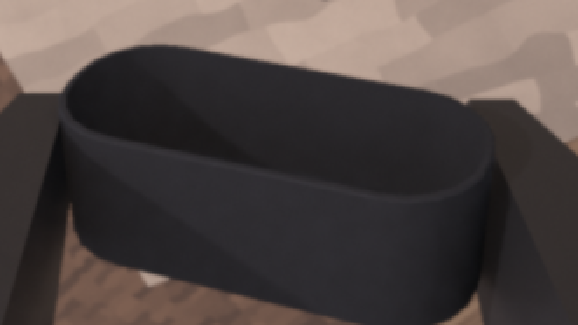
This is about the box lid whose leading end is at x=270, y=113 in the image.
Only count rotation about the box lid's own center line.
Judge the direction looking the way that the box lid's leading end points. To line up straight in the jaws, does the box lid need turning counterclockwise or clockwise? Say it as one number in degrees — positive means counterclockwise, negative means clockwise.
-22
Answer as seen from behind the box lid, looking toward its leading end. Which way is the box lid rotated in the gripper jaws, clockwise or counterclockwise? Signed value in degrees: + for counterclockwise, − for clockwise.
22
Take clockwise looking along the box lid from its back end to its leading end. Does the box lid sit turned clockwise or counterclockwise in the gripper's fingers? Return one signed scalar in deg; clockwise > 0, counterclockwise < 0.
-22
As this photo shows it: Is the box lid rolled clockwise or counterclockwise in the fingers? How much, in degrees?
22 degrees clockwise
